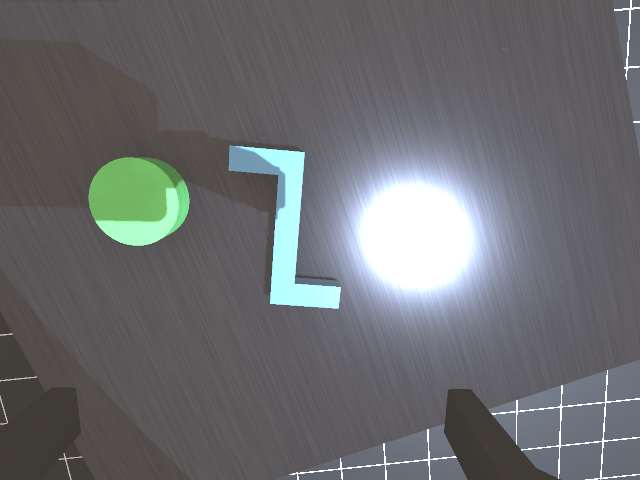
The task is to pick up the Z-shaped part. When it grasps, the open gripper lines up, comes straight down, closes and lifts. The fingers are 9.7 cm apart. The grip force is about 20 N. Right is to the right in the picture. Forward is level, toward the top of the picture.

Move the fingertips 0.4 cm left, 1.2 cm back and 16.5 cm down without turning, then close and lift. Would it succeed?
Yes

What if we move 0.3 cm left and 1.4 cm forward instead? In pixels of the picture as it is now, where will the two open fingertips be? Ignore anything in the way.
[60, 361] and [438, 363]

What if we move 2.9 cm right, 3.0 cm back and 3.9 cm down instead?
[226, 416] and [481, 416]

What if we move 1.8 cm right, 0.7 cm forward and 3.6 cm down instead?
[186, 326] and [461, 329]
